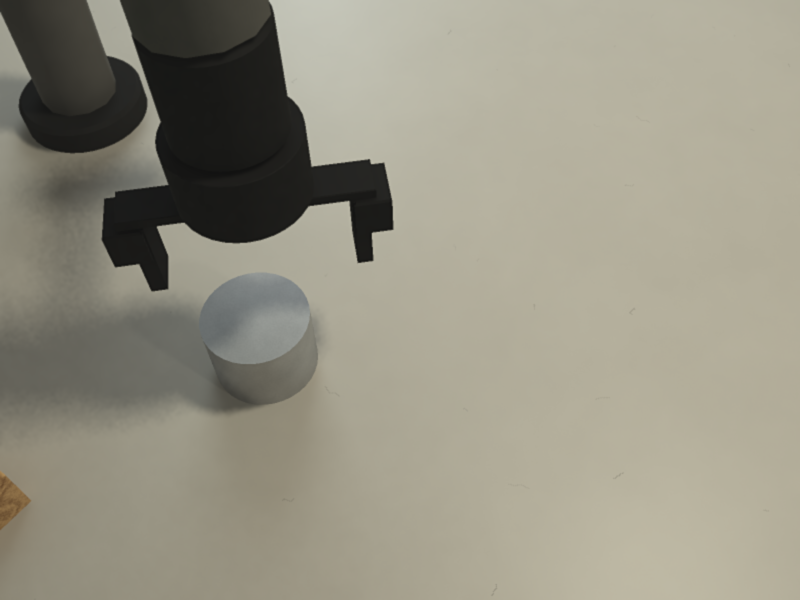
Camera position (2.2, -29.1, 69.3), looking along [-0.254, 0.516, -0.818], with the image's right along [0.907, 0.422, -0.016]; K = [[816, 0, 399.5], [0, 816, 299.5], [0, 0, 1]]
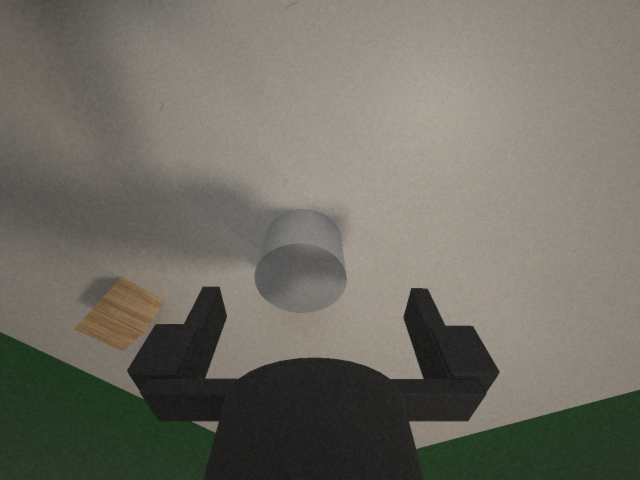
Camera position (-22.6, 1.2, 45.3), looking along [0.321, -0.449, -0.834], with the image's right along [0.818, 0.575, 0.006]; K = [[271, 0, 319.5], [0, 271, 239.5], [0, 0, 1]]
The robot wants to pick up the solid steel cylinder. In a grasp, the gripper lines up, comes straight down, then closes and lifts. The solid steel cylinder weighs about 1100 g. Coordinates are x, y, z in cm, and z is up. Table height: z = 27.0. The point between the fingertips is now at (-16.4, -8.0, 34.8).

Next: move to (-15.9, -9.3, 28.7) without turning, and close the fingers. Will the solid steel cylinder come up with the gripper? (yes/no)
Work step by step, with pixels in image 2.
Open fingertips: (245, 254) and (376, 255)
Their height above the table: 1.7 cm
Way in: clear.
The fingers overlap it by 2.9 cm from their tips.
Width at the pads: 6.1 cm
Once gripped, the pads press on it head-on.
Weight: about 1100 g
Center of mass: (302, 260), 0.1 cm horizontally from the middle of where it's gripped
The pads can hold that.
Answer: yes

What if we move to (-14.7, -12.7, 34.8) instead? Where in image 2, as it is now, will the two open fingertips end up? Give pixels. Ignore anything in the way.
(217, 355) and (372, 356)

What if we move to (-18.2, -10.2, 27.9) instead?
(215, 242) and (345, 243)

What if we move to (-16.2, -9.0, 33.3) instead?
(225, 294) and (389, 296)
